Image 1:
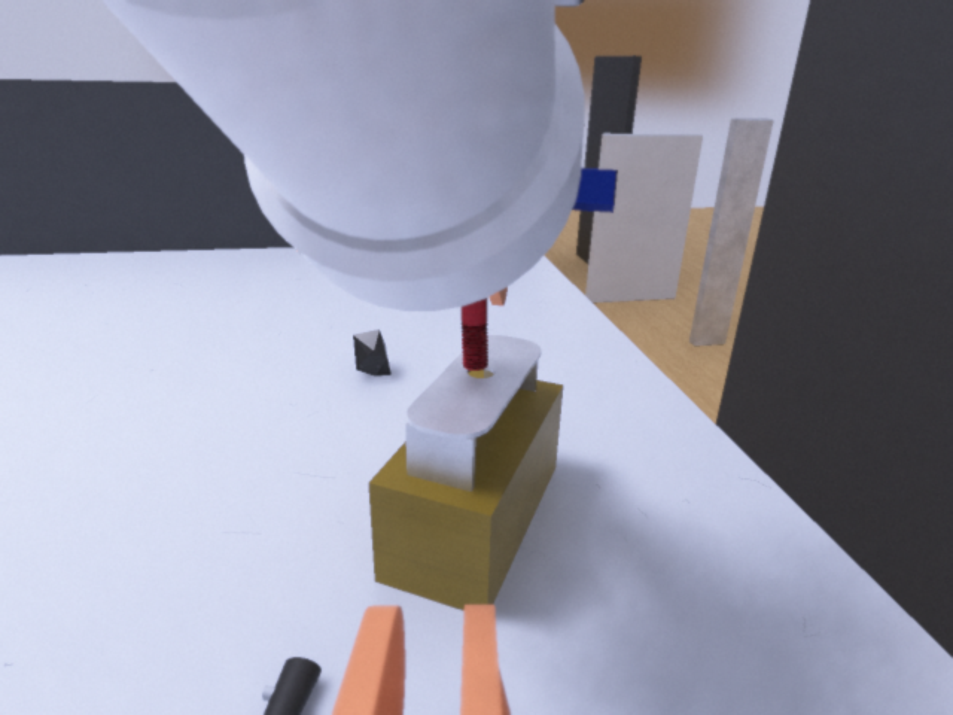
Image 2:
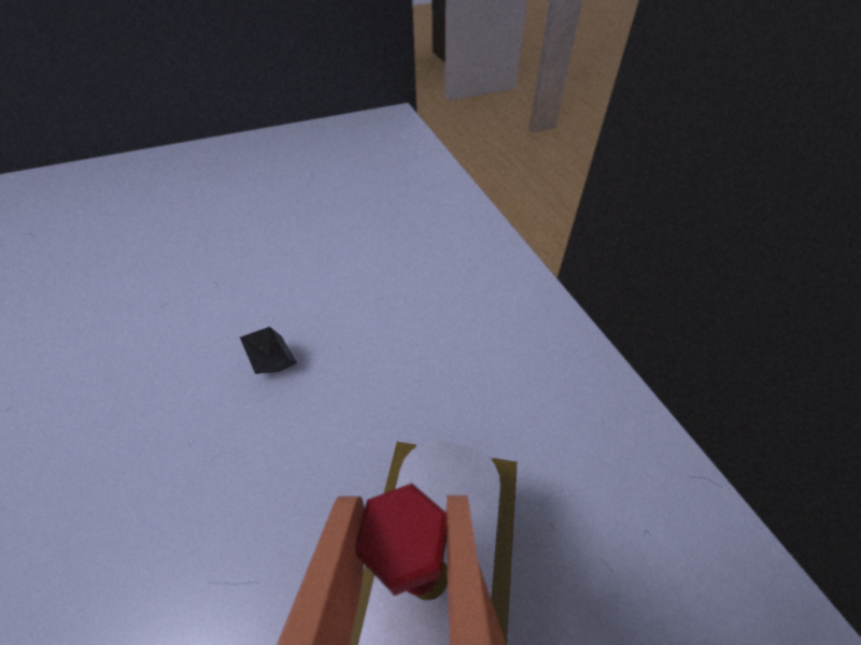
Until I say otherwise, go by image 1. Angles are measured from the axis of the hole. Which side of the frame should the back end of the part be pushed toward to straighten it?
Right
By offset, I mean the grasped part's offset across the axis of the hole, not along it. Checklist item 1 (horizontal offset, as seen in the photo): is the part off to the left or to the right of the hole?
Left
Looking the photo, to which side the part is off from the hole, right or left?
Left
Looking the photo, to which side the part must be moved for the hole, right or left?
Right
